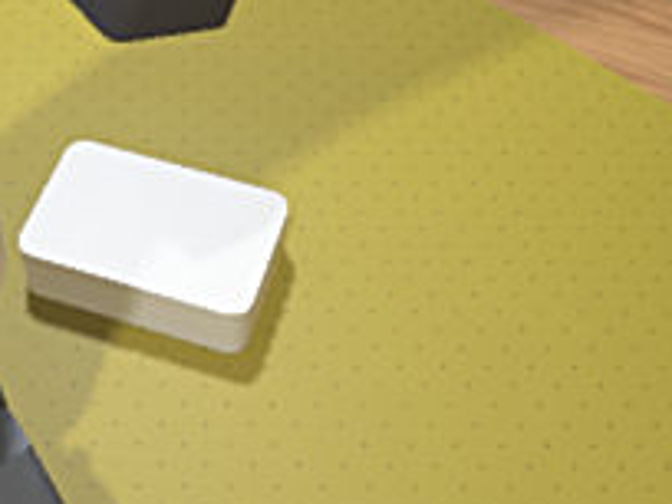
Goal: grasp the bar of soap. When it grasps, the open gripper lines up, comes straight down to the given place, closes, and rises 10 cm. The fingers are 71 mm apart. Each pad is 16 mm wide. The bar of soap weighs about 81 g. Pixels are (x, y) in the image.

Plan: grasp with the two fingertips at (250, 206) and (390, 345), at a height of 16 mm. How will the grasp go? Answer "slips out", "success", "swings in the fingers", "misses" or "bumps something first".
bumps something first
